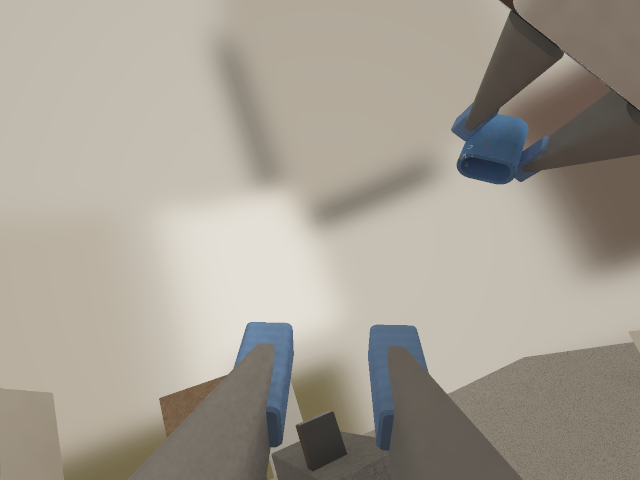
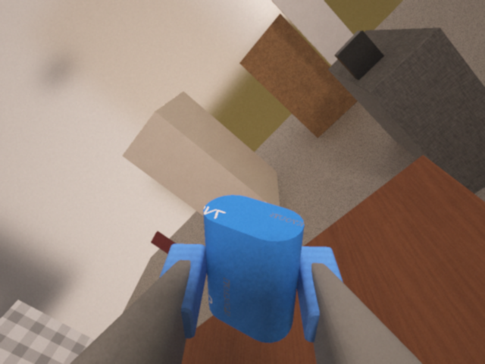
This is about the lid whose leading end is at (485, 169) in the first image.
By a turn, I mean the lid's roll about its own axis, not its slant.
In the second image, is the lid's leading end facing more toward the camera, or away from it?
Away

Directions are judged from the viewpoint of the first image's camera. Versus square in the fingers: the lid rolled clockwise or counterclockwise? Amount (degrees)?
Counterclockwise, 30 degrees

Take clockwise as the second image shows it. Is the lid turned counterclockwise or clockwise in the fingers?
Clockwise
